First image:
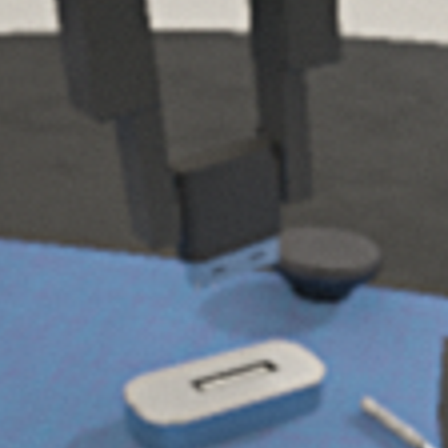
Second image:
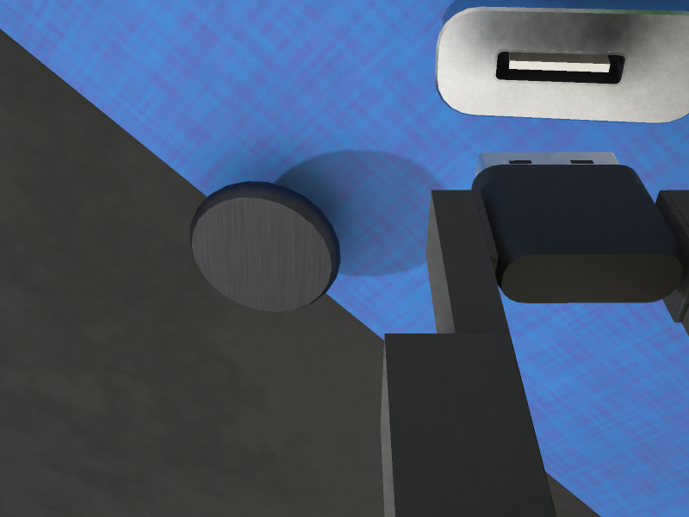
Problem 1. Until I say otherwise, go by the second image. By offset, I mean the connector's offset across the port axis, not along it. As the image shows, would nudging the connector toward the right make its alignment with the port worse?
No
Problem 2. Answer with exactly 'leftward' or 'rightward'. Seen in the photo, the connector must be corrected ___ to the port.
rightward
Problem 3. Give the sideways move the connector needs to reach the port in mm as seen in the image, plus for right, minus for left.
+5.8 mm
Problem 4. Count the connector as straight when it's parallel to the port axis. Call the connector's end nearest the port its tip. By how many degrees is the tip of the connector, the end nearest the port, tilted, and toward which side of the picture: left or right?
9° to the left
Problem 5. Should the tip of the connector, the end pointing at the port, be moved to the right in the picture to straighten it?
Yes
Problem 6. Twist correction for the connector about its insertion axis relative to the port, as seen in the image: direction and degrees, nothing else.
counterclockwise 2°
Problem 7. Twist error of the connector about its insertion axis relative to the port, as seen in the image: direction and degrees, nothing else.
clockwise 2°
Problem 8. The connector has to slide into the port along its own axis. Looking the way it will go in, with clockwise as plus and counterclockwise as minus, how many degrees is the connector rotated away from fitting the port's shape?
+2°
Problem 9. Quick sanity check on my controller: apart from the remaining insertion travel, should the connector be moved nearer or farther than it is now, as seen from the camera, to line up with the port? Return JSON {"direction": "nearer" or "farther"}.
{"direction": "nearer"}
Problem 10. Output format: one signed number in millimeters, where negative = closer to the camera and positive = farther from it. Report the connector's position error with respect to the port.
8.5
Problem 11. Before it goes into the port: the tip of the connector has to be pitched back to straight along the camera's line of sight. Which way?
Away from the lens
